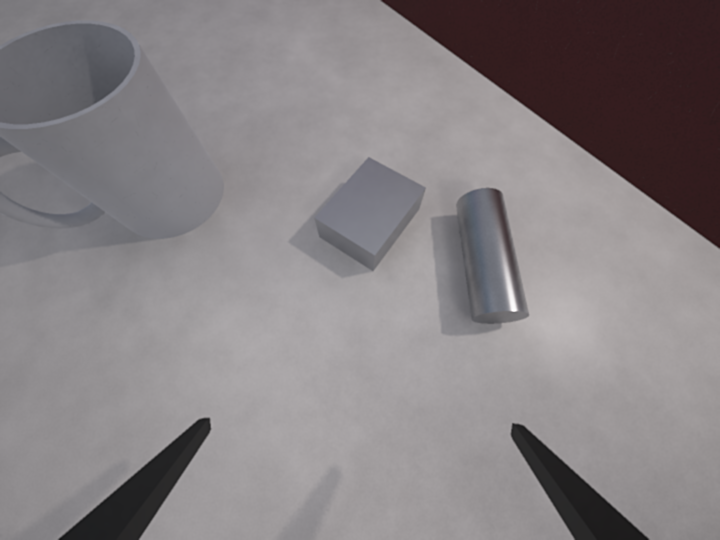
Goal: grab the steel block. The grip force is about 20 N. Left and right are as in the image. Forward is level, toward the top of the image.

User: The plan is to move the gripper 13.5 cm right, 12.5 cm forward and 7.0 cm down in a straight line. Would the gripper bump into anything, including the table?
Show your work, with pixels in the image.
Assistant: Path of the gripper's tip: (360, 426) to (541, 228)
Height above the table: 8.2 cm to 1.3 cm
After 18.6 cm, a finger hits the solid steel rod at (461, 231).
Answer: Yes.
